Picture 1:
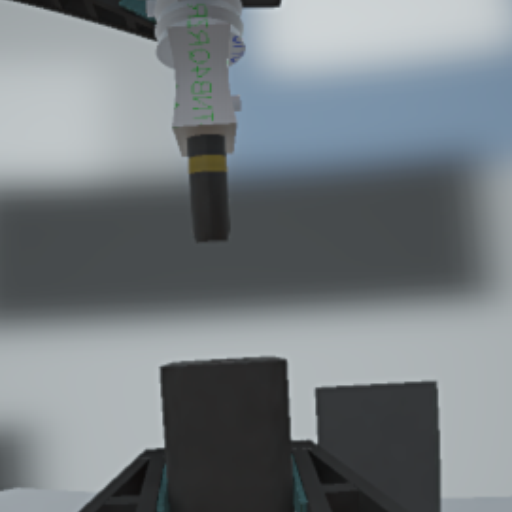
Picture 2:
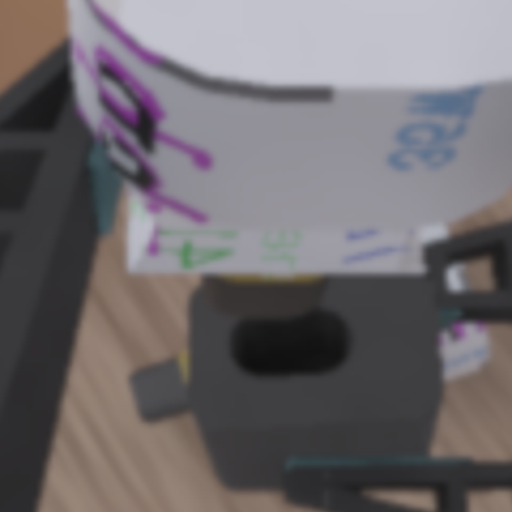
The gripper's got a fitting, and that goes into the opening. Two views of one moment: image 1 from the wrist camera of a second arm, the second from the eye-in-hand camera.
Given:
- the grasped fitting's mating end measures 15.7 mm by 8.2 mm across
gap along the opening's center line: 26 mm
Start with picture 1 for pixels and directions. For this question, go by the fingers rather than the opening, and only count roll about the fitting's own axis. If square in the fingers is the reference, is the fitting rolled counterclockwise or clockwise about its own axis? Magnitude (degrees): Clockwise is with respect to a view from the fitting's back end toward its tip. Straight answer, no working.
0 degrees
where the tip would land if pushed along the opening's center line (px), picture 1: (219, 360)
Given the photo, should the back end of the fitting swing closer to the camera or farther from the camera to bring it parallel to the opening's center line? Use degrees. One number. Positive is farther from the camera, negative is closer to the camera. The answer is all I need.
7
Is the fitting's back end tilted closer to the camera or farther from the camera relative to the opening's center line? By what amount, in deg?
closer, 7 degrees
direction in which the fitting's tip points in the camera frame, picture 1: [0.06, 0.98, 0.19]
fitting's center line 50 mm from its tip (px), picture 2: (298, 109)
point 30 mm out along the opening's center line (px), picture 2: (282, 267)
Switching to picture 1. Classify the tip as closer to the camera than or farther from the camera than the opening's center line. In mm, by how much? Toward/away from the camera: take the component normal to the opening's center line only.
farther, 3 mm
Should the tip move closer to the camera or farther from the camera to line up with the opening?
closer
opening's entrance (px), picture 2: (290, 342)
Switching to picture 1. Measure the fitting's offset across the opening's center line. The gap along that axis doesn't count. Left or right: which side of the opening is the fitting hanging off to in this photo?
left
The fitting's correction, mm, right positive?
2 mm
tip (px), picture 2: (261, 292)
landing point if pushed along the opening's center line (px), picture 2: (271, 353)
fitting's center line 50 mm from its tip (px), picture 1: (199, 26)
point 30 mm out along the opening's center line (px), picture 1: (218, 219)
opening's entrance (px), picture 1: (226, 359)
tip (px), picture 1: (212, 242)
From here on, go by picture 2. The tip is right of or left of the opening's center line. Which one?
left
